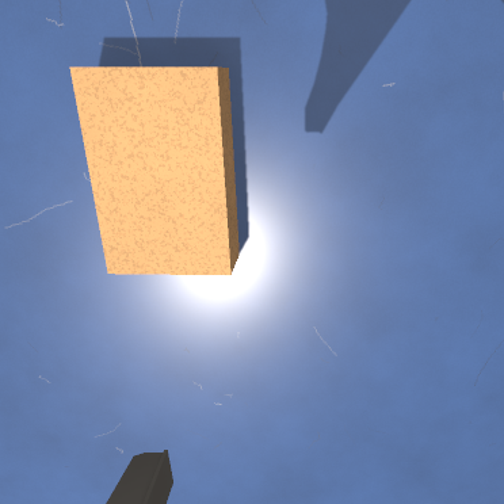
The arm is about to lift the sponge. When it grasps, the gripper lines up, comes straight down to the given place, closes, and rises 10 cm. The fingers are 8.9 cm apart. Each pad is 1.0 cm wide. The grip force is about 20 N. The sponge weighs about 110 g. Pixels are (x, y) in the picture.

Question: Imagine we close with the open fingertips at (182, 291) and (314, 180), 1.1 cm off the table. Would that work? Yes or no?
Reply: No
